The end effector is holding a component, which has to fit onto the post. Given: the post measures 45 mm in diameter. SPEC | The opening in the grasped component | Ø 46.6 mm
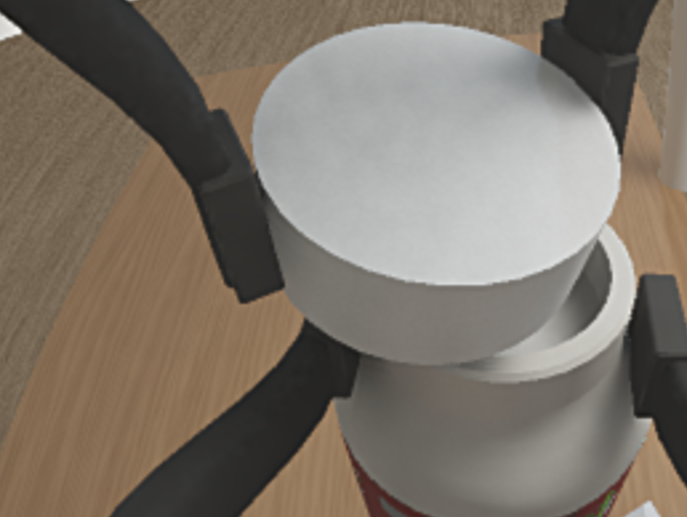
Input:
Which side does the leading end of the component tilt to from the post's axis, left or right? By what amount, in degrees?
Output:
Left, 9°

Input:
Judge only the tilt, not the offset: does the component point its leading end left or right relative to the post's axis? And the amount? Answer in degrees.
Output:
Left, 9°

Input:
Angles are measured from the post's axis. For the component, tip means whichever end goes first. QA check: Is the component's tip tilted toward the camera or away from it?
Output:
The tip is tilted 9° away from the camera.

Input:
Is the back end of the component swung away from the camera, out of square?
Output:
No

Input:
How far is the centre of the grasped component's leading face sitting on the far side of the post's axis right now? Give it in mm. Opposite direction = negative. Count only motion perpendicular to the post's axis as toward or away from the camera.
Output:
0.9

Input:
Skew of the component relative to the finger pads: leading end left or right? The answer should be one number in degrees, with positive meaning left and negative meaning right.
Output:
4

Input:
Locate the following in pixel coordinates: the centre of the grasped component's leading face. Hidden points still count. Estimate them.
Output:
[424, 221]

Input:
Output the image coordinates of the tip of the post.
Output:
[501, 264]

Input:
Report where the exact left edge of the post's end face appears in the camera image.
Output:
[370, 264]

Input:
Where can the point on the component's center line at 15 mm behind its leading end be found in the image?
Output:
[436, 153]

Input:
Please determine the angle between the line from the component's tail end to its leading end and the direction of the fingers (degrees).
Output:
12°

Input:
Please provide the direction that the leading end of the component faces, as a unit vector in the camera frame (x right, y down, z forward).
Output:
[-0.19, 0.58, 0.79]

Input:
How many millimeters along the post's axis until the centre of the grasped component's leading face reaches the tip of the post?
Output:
8.9 mm

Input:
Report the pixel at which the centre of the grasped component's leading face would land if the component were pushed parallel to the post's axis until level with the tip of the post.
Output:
[426, 261]
